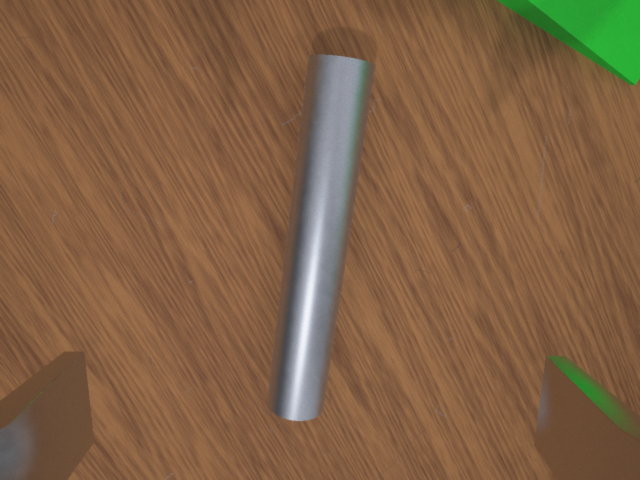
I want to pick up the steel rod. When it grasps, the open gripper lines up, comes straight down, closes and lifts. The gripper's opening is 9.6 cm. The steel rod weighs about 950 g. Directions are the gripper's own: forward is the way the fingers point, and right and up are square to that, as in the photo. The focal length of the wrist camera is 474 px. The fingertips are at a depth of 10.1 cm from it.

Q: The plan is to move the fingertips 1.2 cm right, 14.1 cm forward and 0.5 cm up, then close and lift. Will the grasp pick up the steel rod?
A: Yes

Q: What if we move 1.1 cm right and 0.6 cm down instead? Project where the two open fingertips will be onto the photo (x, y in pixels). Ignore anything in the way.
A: (144, 423) and (588, 427)

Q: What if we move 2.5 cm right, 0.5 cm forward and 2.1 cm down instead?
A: (214, 469) and (624, 472)

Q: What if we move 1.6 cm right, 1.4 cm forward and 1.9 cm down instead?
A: (188, 436) and (570, 439)

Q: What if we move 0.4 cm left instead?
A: (68, 398) and (518, 401)

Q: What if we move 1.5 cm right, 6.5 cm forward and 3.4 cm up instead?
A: (216, 197) and (507, 200)
